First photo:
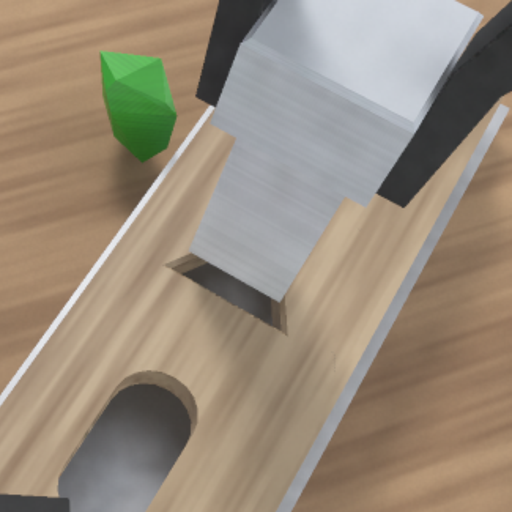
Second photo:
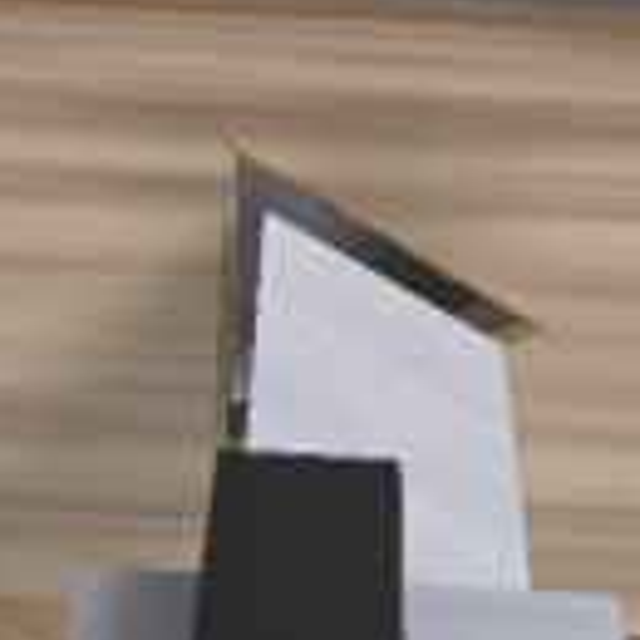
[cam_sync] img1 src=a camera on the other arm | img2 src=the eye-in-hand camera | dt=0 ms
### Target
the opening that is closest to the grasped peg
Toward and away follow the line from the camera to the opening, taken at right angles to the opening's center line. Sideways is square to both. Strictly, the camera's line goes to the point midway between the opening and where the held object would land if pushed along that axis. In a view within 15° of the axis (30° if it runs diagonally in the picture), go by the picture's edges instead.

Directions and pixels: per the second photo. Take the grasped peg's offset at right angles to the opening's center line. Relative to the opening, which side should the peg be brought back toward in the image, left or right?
Left

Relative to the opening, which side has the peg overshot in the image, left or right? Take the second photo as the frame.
Right

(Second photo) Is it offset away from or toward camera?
Toward

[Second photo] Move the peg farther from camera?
Yes

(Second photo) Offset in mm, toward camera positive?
1 mm
